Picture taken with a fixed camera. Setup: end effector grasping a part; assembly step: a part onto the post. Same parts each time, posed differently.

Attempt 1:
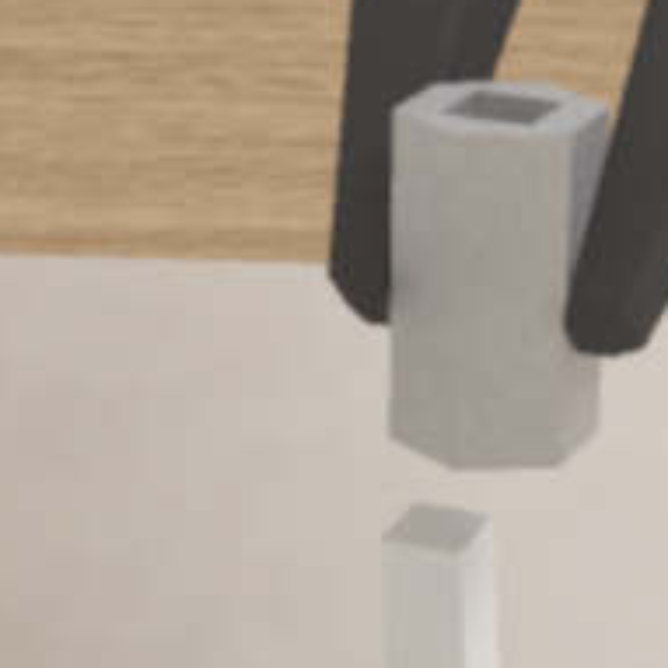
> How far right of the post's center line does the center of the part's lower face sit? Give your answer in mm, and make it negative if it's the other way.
6.4

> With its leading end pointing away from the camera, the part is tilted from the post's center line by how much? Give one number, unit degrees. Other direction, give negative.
-4

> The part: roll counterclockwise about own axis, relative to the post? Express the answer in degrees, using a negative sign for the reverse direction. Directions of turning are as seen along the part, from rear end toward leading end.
0

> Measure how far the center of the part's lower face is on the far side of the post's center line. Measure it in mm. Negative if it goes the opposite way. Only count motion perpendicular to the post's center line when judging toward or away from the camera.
-3.2

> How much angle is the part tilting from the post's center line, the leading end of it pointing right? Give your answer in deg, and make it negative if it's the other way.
-3

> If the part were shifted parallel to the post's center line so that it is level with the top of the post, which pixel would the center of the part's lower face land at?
(497, 538)

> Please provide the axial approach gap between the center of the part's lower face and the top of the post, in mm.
12.0 mm

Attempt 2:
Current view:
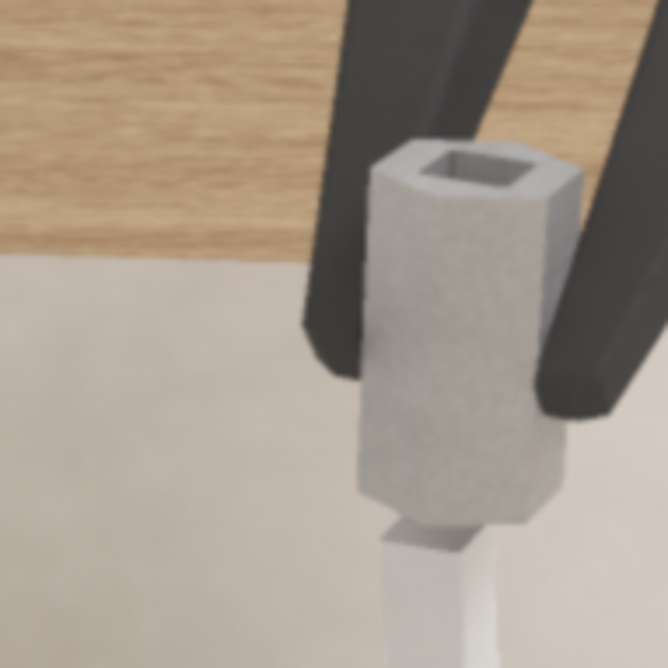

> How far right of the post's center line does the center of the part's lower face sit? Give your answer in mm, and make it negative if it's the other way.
2.6

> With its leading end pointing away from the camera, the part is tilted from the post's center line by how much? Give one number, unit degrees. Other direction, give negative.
-3

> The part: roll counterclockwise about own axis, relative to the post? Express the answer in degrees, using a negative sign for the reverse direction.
2

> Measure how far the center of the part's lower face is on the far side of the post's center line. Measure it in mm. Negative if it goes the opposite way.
-1.5

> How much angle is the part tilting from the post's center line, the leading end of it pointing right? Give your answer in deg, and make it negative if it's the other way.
-5

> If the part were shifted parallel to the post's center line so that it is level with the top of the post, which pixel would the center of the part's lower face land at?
(461, 532)

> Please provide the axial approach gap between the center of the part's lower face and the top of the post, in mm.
5.0 mm

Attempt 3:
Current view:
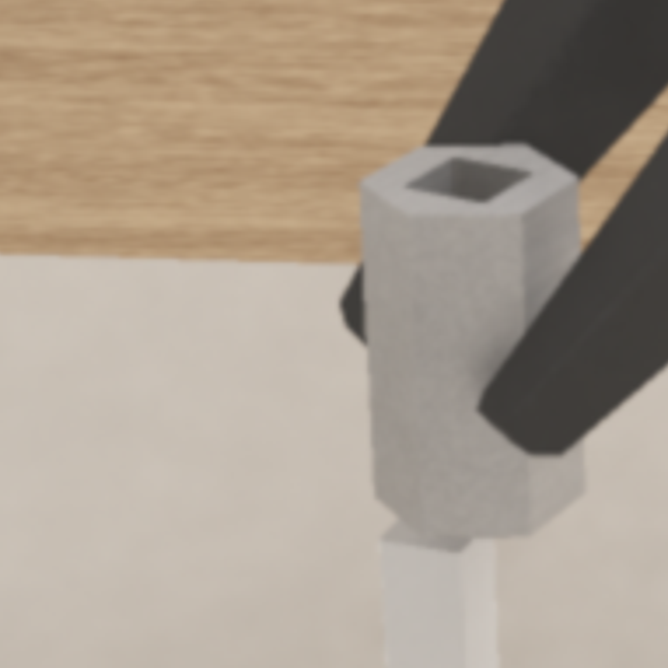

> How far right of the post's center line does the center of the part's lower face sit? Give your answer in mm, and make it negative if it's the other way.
4.7

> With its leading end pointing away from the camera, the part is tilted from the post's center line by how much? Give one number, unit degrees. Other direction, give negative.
0

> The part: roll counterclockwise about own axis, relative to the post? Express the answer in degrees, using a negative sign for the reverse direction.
-9

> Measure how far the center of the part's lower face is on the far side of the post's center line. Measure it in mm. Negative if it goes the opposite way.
-4.7

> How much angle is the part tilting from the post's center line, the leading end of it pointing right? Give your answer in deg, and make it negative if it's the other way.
0

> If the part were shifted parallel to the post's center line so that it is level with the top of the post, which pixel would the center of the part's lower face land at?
(481, 545)

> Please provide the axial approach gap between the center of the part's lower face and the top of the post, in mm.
5.7 mm
